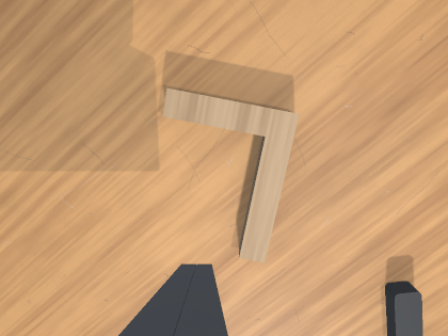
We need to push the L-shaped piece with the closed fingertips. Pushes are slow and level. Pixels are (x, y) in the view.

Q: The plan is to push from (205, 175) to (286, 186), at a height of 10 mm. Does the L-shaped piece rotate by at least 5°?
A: Yes
